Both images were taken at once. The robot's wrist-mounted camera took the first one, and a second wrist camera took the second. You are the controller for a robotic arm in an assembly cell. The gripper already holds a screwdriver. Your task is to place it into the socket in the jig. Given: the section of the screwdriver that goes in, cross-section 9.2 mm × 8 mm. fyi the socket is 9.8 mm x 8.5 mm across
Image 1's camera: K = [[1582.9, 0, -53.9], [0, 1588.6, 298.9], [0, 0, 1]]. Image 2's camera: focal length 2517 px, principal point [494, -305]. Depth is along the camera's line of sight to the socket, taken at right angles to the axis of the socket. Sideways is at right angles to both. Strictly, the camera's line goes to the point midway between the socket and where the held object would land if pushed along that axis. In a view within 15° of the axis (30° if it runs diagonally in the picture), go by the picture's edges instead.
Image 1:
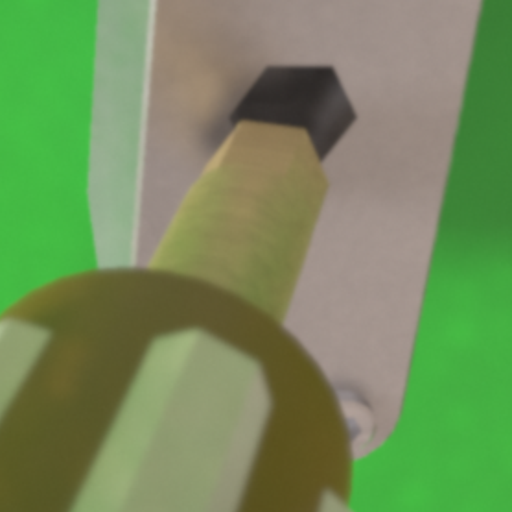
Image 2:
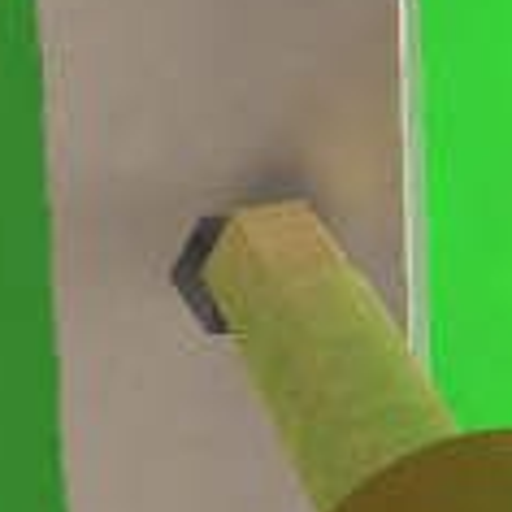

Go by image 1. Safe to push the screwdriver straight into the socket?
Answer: No. Swing the screwdriver's back end 15° to the right and 13° away from the viewer, pivoting on its tip. Move the screwdriver 3.1 mm to the right and 1.6 mm toward the viewer. Then push it straight in.

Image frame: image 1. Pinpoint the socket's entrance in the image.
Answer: [293, 117]

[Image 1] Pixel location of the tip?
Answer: [268, 172]

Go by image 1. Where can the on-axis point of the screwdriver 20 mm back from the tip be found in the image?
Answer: [218, 287]

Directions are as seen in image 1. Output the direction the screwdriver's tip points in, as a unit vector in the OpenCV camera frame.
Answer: [0.33, -0.43, 0.84]

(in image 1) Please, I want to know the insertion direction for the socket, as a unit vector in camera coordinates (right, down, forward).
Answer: [0.00, -0.55, 0.84]

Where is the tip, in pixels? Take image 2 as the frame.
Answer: [267, 256]

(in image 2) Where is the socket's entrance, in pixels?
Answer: [241, 274]

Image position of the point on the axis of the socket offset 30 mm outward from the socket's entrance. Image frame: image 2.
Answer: [193, 496]

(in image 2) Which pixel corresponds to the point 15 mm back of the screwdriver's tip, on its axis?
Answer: [332, 371]

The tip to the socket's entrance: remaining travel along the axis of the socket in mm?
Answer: 3.6 mm

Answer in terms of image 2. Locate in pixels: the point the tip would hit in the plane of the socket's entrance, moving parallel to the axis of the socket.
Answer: [272, 234]

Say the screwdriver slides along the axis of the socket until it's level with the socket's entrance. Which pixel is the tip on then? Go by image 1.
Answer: [260, 149]

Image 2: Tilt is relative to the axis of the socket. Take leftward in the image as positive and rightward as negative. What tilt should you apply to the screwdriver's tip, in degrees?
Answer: -20°

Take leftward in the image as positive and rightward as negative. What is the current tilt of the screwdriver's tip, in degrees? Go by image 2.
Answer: 20°
